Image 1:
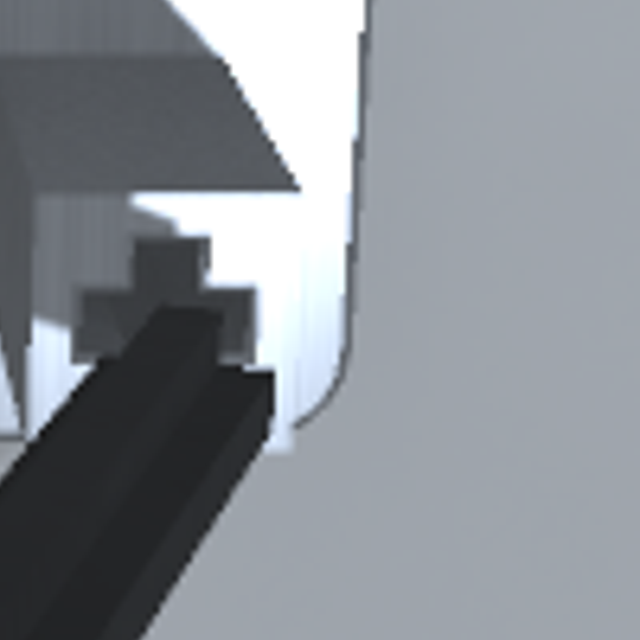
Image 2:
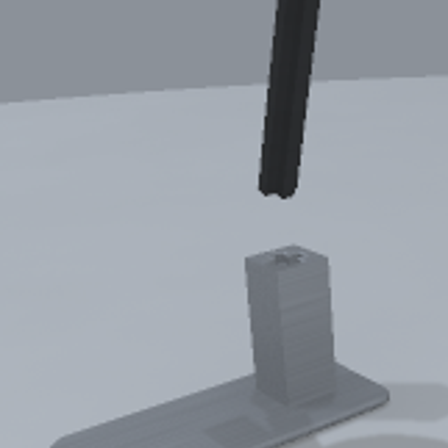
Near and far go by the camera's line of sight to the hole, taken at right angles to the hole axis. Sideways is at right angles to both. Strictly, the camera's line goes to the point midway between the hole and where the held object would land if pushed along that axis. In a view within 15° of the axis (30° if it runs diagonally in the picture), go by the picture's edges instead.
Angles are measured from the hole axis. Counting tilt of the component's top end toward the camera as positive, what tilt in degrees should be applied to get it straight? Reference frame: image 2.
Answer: -16°
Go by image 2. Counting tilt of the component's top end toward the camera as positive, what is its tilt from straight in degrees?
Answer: 16°
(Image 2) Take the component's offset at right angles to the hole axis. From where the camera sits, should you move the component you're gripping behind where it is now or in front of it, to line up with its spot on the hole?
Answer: Behind
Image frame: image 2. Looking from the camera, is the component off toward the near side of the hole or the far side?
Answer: Near side
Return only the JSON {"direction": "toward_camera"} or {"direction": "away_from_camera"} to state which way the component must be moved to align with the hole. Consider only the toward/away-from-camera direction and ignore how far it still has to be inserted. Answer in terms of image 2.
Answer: {"direction": "away_from_camera"}
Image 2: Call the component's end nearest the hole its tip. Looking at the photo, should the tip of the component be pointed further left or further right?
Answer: It should be pointed further right.
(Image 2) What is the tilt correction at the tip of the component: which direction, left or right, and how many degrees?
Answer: Right, 9°
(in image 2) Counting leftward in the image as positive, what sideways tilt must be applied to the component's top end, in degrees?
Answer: 9°
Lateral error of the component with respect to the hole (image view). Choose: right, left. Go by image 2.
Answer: Left
